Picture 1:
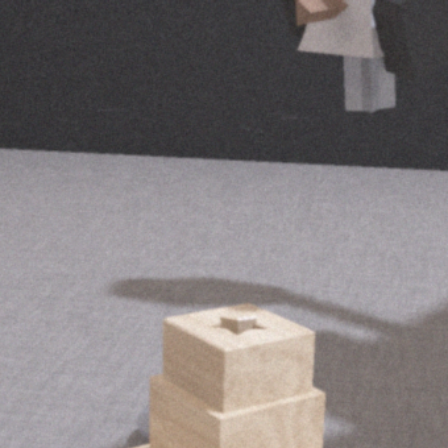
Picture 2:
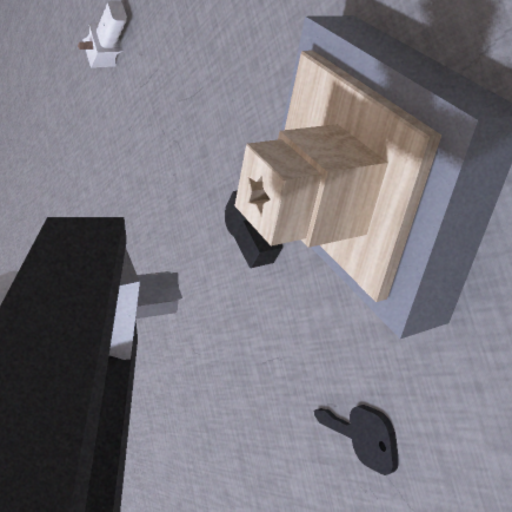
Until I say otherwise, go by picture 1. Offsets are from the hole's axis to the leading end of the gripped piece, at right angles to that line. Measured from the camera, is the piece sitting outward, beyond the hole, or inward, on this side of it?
Outward
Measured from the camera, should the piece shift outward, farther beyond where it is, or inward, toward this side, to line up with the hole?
Inward
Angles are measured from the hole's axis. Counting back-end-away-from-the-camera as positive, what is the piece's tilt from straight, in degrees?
-4.8 degrees
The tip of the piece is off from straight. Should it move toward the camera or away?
toward
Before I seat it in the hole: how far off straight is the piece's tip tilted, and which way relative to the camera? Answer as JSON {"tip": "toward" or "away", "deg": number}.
{"tip": "away", "deg": 4.8}
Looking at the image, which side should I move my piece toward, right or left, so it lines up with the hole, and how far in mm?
Left, 24.8 mm
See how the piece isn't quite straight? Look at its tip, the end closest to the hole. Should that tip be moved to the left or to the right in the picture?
Left
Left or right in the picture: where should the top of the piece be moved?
Right
